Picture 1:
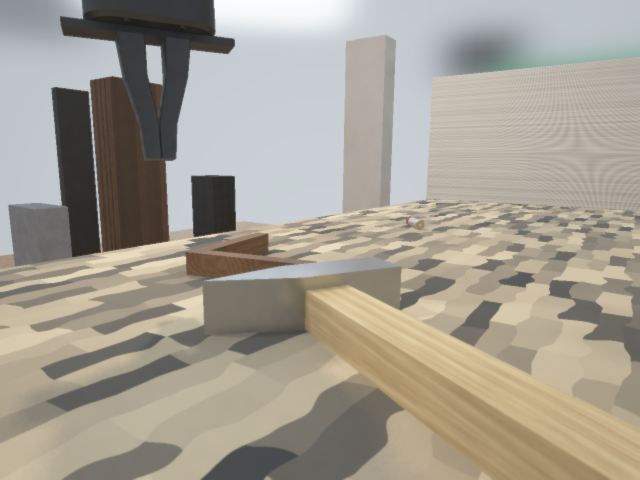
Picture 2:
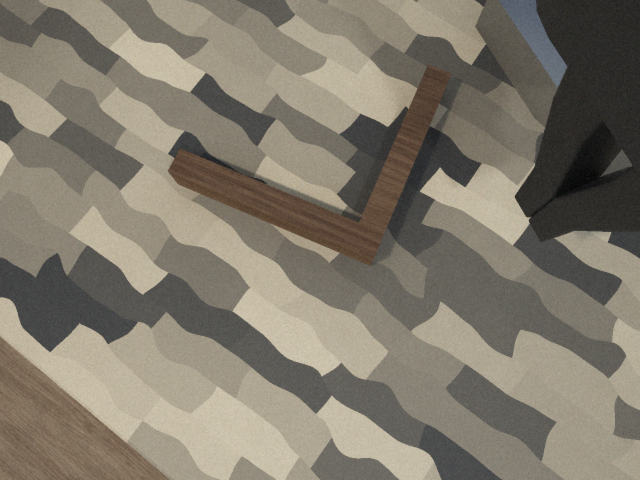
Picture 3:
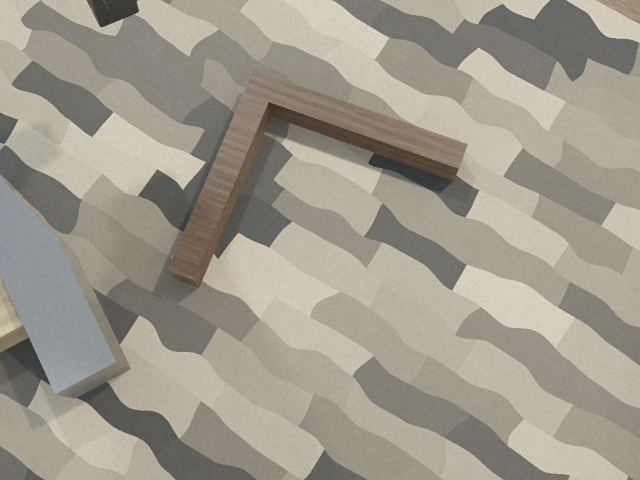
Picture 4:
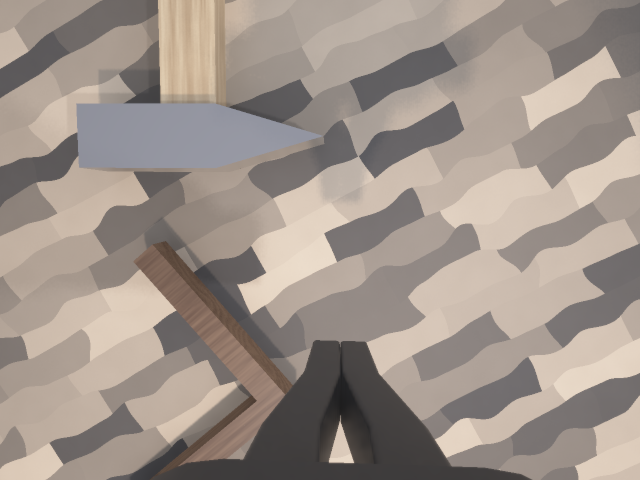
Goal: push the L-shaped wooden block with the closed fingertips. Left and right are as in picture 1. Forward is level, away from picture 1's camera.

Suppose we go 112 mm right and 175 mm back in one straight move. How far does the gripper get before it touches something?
All the way
